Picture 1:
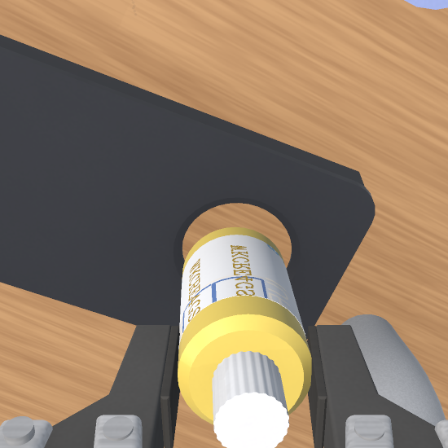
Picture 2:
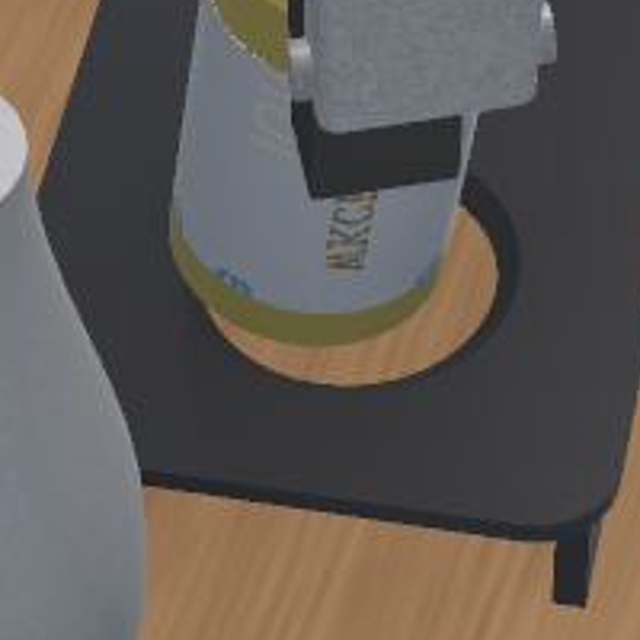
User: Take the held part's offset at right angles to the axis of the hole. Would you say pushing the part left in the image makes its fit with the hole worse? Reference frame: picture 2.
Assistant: Yes

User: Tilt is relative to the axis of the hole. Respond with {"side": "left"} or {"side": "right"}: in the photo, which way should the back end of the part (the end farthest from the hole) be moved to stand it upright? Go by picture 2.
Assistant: {"side": "left"}

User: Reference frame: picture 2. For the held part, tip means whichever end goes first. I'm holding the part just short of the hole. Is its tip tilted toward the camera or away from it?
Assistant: Away from the camera.

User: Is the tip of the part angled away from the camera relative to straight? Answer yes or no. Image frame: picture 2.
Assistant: yes

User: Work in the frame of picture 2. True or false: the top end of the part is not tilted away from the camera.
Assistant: True
